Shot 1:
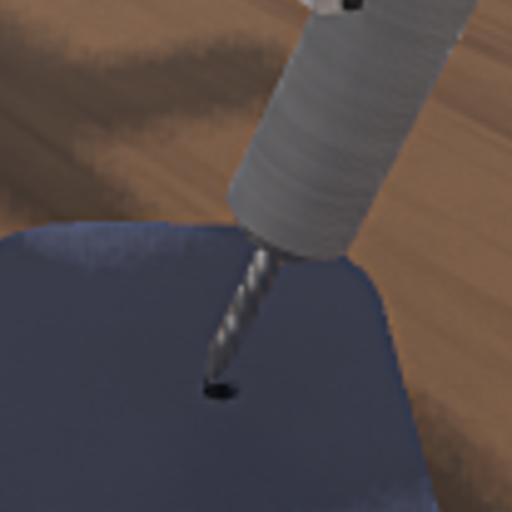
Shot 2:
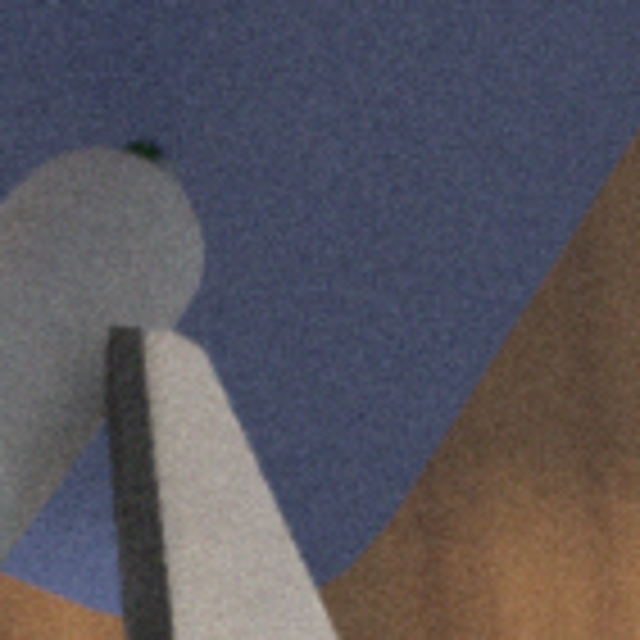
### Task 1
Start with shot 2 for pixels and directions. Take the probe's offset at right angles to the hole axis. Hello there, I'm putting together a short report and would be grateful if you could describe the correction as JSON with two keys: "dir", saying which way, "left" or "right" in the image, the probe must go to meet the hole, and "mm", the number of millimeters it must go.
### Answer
{"dir": "left", "mm": 2.0}
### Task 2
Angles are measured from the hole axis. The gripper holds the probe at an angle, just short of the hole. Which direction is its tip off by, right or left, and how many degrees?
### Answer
Right, 14 degrees
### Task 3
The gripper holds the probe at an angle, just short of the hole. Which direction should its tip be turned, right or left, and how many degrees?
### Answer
Left, 14 degrees
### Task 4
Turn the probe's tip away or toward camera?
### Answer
toward
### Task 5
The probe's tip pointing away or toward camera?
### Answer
away
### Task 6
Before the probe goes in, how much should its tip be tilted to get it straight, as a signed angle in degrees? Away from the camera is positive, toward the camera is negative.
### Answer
-13°
